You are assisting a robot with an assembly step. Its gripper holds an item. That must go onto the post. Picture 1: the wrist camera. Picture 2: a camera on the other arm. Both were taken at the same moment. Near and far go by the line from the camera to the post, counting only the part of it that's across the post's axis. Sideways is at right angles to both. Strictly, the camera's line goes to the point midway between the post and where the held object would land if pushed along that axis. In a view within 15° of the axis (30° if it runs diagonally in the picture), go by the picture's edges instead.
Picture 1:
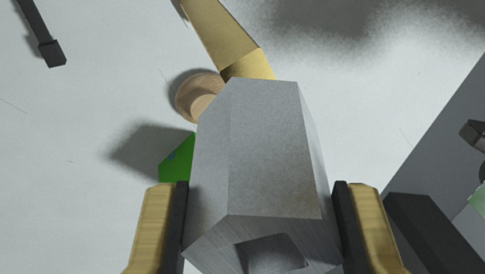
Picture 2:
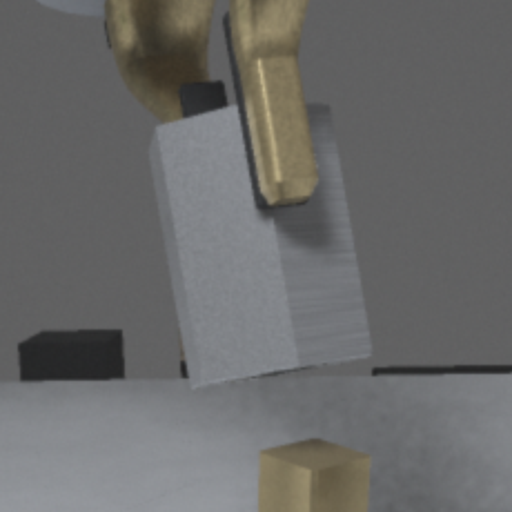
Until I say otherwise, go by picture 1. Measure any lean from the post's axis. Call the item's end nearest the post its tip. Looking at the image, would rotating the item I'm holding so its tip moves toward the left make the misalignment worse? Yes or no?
No
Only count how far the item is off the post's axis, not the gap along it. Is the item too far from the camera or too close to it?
Too far from the camera, by 3.9 mm.
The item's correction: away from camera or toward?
Toward the camera.
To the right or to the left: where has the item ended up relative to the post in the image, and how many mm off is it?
To the left, 4.3 mm
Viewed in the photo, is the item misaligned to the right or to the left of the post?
Left
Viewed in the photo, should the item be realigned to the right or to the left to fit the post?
Right
